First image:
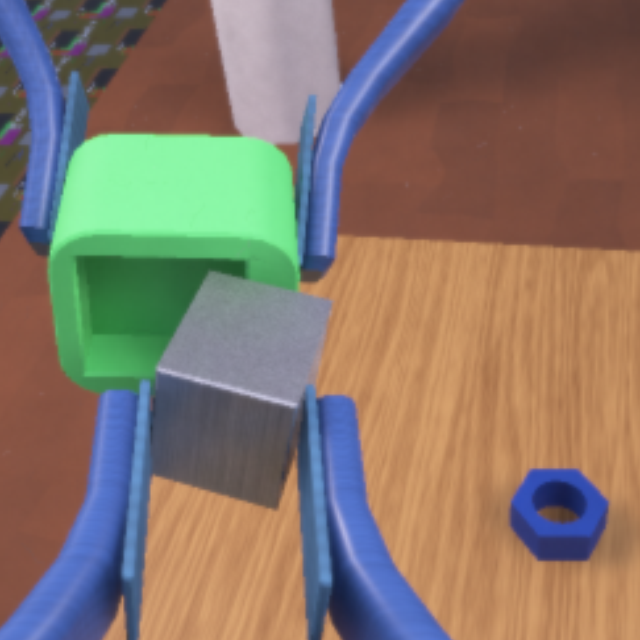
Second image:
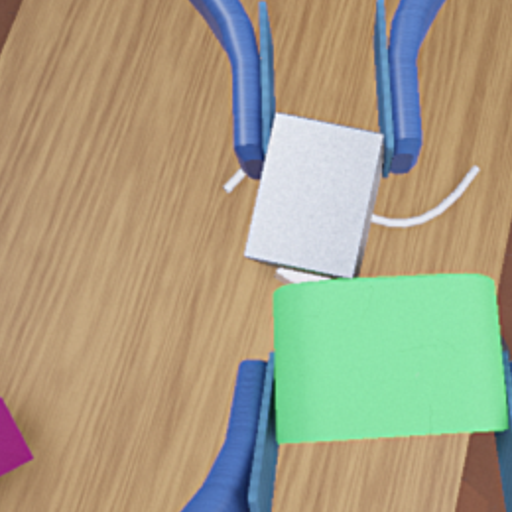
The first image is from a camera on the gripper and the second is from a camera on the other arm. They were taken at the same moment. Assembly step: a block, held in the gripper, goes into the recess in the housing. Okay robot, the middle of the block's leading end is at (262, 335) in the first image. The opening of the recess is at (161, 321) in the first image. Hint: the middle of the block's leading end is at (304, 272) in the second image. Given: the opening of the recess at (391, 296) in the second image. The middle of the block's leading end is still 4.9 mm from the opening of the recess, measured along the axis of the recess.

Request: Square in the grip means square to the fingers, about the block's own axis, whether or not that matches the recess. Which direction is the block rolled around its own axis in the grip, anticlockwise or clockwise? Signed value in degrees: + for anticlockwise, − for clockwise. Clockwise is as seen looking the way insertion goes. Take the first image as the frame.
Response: -5
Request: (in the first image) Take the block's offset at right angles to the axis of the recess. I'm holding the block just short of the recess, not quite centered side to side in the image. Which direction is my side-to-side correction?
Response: Leftward.
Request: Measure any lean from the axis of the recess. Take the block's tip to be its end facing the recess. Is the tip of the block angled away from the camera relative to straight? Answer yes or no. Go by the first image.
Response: yes
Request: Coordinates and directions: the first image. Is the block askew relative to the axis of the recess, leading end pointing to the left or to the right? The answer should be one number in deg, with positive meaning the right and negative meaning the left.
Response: 15
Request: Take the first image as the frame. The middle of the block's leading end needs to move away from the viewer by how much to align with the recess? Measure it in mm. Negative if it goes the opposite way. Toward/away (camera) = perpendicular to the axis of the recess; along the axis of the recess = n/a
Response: 2.3
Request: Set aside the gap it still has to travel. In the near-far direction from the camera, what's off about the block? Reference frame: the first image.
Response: It's too near the camera.
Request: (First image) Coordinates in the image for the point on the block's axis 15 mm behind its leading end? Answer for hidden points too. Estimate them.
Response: (238, 393)
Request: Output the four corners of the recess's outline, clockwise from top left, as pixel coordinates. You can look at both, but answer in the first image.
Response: (74, 257), (245, 262), (238, 377), (86, 373)
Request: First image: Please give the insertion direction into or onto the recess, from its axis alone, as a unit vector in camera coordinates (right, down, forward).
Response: [0.02, -0.67, 0.74]
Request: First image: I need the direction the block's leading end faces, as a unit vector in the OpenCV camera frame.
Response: [0.28, -0.50, 0.82]
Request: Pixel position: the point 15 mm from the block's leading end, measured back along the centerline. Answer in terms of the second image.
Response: (322, 192)
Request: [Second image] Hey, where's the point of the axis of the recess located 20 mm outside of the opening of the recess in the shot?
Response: (384, 194)
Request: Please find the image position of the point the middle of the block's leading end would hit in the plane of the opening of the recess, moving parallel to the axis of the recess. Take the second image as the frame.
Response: (305, 298)
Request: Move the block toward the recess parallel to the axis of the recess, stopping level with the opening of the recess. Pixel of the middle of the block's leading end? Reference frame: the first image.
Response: (262, 312)
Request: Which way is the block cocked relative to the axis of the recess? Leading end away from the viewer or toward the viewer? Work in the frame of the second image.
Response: away
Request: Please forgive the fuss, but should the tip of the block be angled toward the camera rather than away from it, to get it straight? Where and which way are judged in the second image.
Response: Yes
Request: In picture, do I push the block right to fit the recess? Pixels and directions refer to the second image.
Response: Yes
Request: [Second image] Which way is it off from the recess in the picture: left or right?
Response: Left
